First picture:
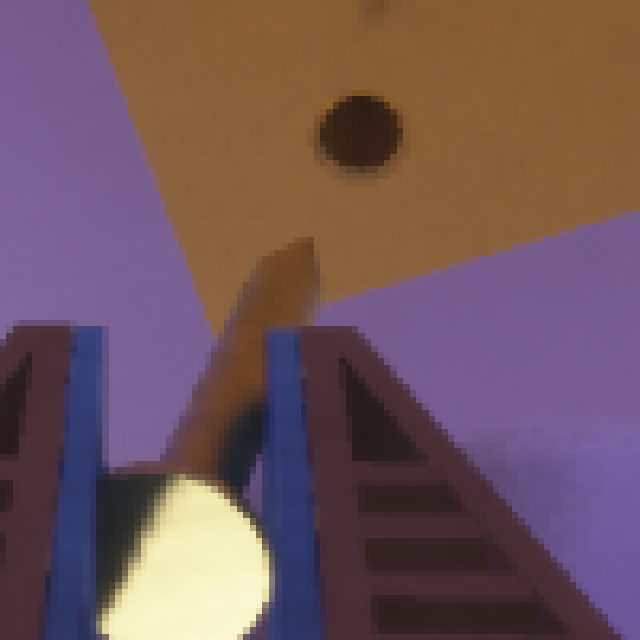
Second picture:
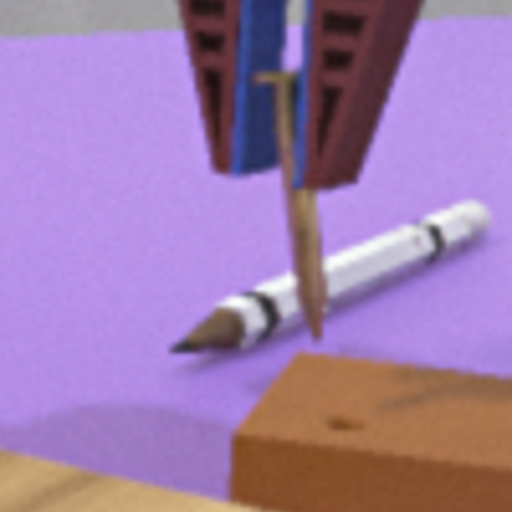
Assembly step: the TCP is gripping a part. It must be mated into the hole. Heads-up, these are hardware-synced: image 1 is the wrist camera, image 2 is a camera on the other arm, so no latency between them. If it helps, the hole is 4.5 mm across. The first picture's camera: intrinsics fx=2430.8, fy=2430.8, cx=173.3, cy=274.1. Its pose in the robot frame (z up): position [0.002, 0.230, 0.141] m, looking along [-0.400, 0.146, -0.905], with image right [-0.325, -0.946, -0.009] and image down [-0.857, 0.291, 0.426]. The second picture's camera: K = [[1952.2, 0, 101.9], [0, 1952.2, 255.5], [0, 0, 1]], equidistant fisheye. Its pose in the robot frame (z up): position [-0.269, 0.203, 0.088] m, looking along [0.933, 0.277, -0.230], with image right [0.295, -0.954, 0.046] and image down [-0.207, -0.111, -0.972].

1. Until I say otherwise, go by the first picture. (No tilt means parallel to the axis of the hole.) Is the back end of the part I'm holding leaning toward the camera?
Yes.
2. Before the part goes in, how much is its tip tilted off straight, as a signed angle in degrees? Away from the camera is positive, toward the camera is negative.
+2°
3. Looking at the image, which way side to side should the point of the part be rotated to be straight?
Left
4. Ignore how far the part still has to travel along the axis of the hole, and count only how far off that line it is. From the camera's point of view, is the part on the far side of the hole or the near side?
The far side
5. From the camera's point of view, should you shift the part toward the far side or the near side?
The near side
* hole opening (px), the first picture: (361, 137)
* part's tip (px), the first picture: (306, 240)
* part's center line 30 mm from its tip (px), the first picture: (177, 534)
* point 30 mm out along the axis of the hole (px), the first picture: (403, 393)
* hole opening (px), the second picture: (344, 423)
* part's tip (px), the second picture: (317, 344)
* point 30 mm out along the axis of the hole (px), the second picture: (363, 176)
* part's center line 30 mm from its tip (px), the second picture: (287, 92)
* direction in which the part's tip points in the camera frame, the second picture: [0.13, 0.99, 0.10]
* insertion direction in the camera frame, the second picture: [-0.05, 0.97, 0.23]
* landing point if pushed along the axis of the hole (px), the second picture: (311, 420)
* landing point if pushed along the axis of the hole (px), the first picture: (299, 169)
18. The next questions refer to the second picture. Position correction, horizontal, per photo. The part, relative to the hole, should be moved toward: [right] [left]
Right
